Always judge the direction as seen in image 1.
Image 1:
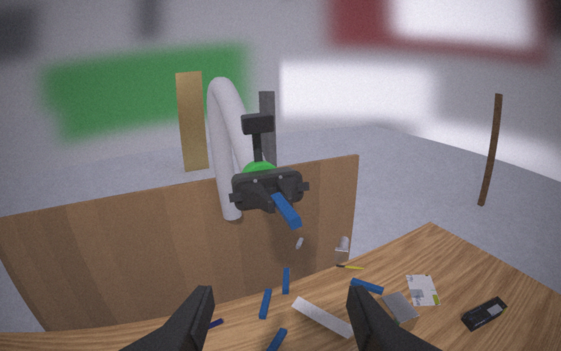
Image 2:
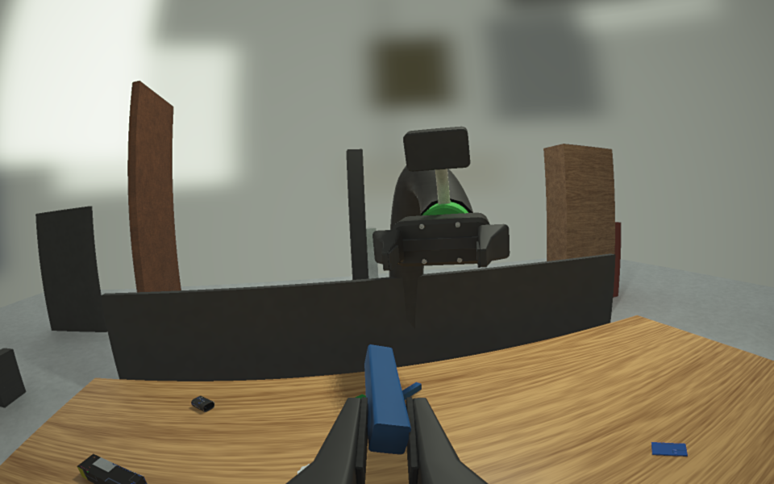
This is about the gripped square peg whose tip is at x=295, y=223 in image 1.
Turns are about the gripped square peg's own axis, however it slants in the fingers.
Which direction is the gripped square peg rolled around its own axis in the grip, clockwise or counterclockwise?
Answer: counterclockwise
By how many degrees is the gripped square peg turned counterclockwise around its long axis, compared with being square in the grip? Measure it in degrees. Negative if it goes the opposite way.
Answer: 11.3
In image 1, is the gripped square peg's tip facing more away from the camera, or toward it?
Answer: toward
